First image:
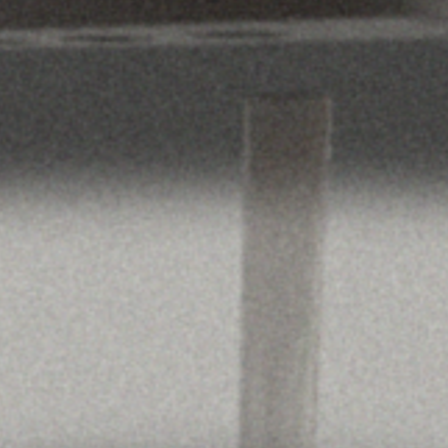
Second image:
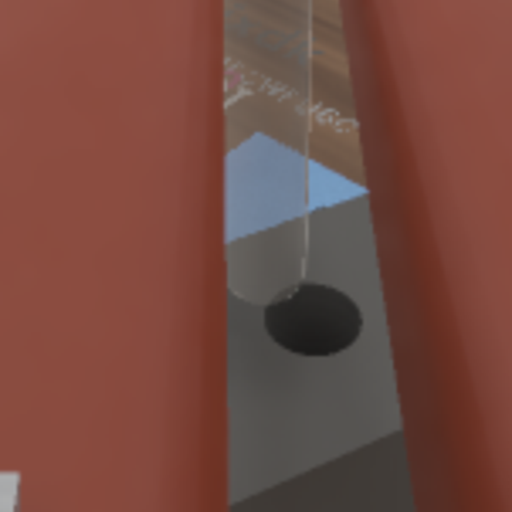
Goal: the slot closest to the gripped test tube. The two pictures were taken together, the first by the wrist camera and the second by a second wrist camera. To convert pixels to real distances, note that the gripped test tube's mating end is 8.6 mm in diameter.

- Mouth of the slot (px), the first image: (238, 35)
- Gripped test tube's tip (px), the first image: (288, 95)
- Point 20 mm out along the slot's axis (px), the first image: (234, 250)
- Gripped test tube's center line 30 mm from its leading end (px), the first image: (278, 395)
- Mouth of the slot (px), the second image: (312, 318)
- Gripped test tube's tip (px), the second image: (263, 274)
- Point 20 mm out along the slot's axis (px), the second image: (316, 144)
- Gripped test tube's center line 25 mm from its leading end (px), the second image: (265, 63)
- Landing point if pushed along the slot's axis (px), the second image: (262, 318)
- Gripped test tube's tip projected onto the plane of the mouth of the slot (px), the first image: (291, 35)
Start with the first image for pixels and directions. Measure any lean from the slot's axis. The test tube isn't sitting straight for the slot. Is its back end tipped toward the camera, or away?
Toward
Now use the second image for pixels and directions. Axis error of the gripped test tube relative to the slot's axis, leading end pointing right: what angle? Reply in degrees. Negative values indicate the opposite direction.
0
